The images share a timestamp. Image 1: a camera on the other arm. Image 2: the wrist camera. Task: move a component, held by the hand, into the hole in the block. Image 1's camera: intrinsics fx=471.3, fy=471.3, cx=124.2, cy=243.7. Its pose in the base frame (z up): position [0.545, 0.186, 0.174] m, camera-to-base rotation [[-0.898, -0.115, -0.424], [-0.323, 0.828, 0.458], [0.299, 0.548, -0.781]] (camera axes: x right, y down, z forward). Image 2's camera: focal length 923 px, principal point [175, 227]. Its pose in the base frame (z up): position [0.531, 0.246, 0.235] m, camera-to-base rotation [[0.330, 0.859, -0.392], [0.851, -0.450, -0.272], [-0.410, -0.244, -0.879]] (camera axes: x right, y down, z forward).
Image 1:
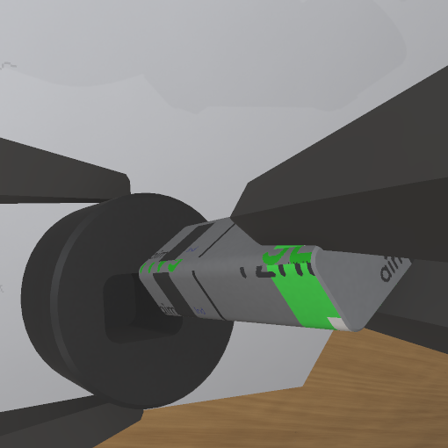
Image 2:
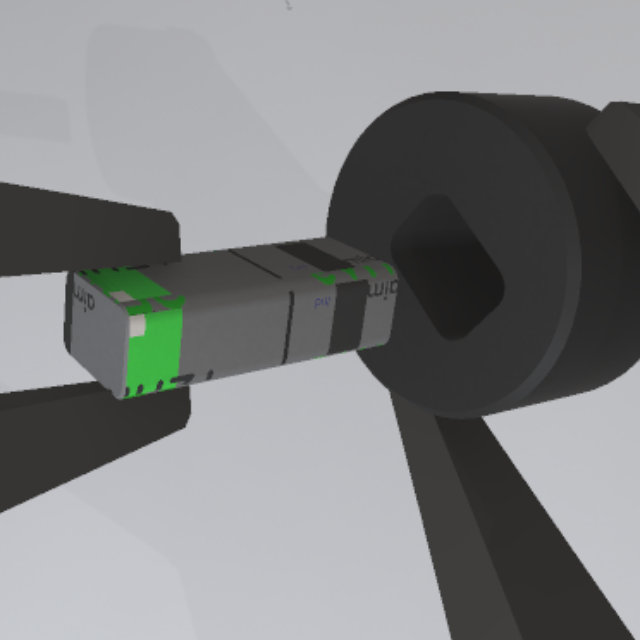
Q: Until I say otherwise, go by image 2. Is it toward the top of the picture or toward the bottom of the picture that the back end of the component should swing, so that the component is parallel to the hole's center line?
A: up
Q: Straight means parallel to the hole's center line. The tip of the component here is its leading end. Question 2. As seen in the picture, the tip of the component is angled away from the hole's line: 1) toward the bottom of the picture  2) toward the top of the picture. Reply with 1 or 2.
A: 2
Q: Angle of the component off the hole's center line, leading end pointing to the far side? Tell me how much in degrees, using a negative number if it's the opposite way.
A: -1
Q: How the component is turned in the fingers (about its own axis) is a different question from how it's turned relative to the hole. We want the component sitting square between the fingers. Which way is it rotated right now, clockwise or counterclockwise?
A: Right now it's rotated clockwise, by 19°.
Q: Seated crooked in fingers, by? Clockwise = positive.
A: +19°
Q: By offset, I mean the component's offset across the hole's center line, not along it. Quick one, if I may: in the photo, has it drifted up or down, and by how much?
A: Down, 2 mm
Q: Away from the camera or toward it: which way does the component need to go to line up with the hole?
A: toward
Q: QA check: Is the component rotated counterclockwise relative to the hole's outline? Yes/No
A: Yes
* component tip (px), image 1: [179, 269]
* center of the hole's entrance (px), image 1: [144, 306]
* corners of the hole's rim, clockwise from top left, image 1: [102, 275], [179, 269], [183, 334], [106, 346]
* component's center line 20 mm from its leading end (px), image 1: [247, 264]
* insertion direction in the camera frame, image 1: [-0.46, 0.05, 0.89]
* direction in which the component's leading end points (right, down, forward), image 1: [-0.44, 0.09, 0.90]
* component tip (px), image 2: [354, 289]
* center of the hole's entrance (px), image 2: [443, 266]
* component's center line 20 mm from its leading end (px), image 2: [238, 307]
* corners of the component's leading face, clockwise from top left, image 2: [322, 232], [402, 268], [389, 349], [312, 306]
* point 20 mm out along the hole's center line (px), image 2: [336, 277]
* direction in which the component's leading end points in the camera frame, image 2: [0.85, -0.09, 0.52]
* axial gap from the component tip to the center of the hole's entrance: 10 mm
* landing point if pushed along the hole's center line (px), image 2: [404, 283]
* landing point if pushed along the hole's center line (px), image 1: [153, 269]
